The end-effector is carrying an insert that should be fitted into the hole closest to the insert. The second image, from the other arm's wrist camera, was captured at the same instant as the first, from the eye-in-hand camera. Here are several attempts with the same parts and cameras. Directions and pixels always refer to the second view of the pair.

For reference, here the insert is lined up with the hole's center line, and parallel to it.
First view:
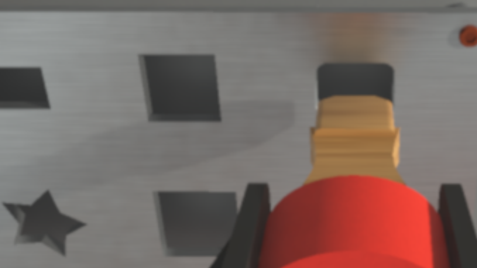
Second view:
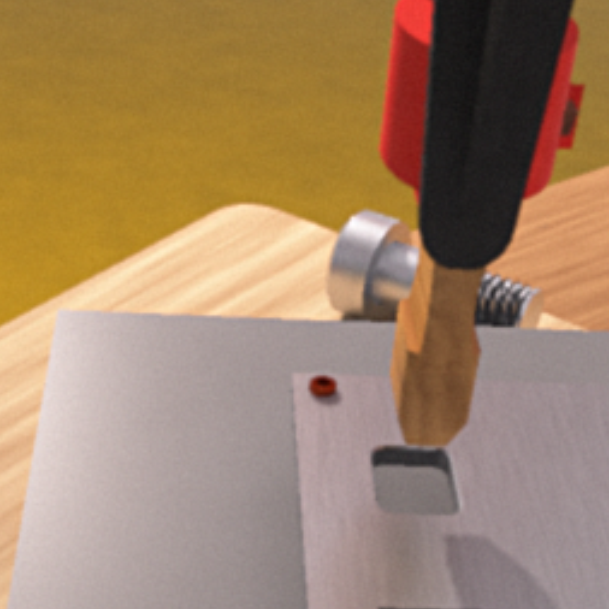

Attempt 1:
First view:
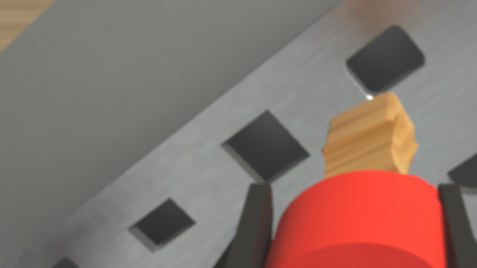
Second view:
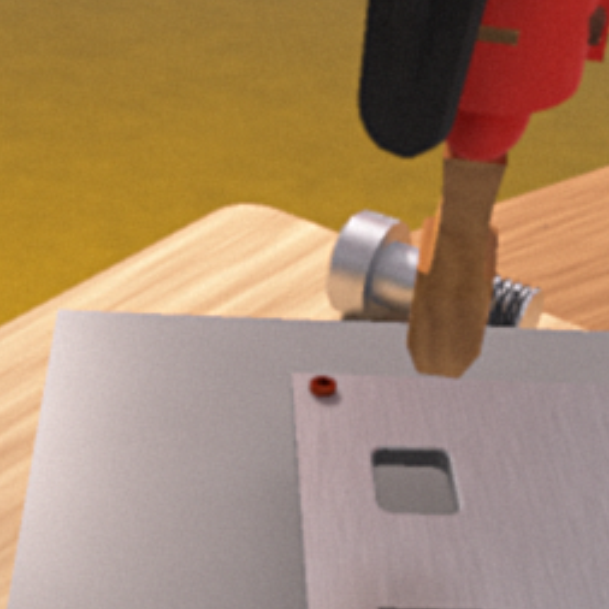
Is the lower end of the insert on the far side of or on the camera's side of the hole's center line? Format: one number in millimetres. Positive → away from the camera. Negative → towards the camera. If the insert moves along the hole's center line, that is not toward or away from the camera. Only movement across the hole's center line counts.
-3.4
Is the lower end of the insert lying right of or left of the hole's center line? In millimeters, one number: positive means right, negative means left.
1.0
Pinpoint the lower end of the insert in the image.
(440, 357)
